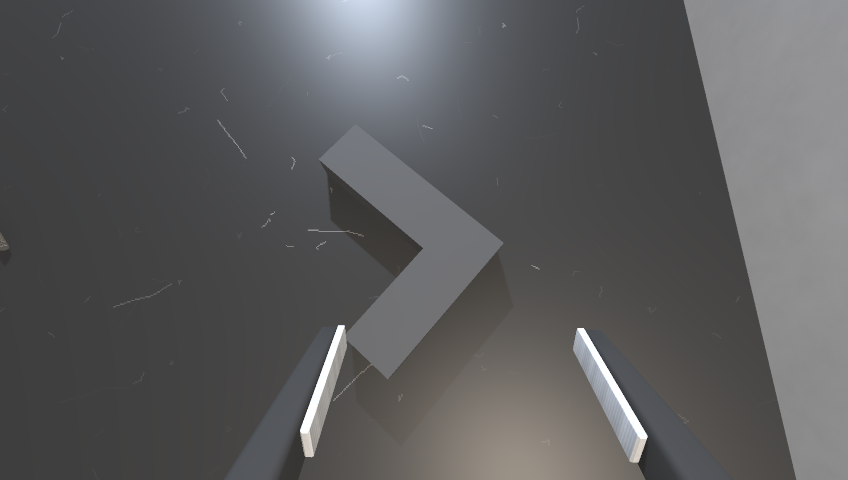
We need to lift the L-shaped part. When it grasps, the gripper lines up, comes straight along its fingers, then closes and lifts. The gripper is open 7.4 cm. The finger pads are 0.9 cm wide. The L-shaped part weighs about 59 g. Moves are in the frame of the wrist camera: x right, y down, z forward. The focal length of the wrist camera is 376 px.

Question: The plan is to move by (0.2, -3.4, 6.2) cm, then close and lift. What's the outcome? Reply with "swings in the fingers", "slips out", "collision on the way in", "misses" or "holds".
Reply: holds

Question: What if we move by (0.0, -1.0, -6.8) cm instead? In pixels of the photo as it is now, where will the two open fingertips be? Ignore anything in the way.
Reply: (249, 385) and (765, 392)

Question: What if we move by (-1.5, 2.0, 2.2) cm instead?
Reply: (318, 373) and (511, 376)

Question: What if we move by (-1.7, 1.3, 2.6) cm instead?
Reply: (317, 350) and (504, 352)

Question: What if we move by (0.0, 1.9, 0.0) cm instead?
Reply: (346, 393) and (574, 396)
